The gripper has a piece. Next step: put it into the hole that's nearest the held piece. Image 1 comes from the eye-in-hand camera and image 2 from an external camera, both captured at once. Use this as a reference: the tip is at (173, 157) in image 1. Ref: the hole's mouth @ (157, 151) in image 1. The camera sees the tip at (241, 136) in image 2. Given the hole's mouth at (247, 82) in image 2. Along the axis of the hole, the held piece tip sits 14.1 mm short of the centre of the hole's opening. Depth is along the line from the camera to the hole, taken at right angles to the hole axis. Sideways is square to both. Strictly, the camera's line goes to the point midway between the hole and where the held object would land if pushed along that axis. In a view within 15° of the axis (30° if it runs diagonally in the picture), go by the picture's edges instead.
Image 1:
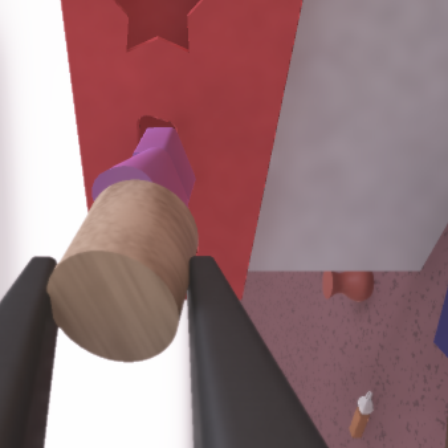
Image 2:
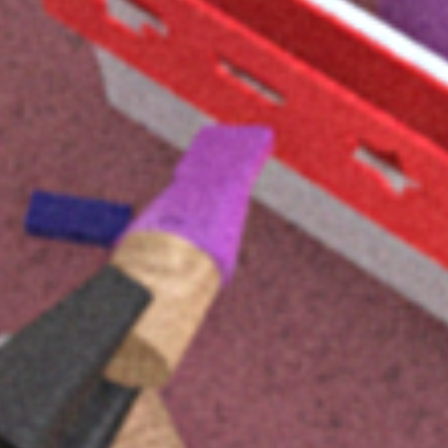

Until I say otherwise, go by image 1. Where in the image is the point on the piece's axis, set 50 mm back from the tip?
(144, 229)
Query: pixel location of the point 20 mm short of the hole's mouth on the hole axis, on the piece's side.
(157, 186)
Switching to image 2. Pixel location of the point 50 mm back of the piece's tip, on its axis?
(173, 257)
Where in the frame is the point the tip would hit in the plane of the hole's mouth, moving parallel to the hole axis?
(268, 103)
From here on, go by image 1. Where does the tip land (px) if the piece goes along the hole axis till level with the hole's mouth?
(172, 133)
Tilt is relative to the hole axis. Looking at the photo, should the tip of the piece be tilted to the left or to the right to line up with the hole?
To the left.
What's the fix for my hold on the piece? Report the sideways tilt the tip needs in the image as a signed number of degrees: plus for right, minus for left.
-10°
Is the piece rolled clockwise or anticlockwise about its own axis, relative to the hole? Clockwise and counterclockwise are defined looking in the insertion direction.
anticlockwise
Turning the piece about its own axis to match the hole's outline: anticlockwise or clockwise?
clockwise
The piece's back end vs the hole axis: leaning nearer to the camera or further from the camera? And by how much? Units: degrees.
nearer, 14 deg
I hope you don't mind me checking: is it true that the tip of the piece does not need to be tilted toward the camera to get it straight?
No
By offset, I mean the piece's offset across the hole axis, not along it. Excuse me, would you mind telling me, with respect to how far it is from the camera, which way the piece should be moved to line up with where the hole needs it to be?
Farther from the camera
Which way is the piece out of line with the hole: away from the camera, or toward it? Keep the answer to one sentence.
It is out of line toward the camera.
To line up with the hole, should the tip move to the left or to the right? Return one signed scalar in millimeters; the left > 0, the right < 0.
5.9
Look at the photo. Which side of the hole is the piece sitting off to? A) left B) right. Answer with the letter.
B
